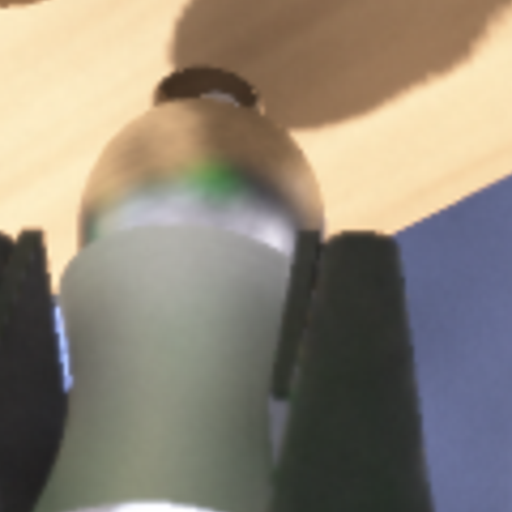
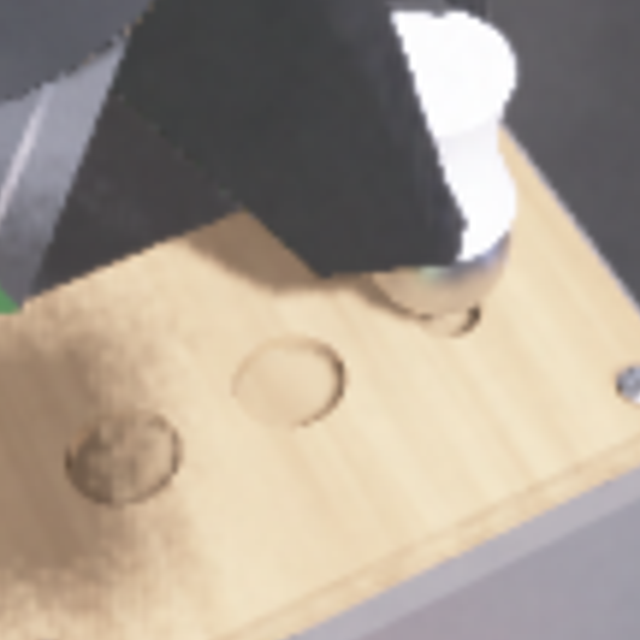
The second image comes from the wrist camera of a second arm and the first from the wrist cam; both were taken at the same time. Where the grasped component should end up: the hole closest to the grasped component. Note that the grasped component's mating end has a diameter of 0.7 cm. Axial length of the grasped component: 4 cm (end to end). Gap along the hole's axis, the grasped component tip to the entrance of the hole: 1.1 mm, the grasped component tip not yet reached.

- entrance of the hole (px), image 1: (207, 106)
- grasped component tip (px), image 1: (217, 108)
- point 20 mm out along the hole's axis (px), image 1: (180, 318)
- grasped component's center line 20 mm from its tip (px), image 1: (190, 322)
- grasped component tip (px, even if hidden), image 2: (441, 297)
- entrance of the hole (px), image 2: (448, 310)
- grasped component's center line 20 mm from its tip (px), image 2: (435, 193)
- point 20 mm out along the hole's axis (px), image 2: (441, 207)
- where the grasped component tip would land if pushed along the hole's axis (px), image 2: (442, 302)
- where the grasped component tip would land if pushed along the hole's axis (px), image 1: (219, 97)
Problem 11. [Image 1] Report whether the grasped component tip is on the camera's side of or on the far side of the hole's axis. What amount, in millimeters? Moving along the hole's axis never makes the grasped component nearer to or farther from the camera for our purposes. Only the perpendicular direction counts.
1.1 mm to the camera's side
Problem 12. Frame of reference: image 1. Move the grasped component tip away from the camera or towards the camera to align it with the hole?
away
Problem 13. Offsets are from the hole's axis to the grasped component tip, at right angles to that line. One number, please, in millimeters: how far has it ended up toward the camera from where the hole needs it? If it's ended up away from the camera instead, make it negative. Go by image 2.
-1.2 mm
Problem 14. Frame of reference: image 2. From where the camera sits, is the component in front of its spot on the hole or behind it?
behind
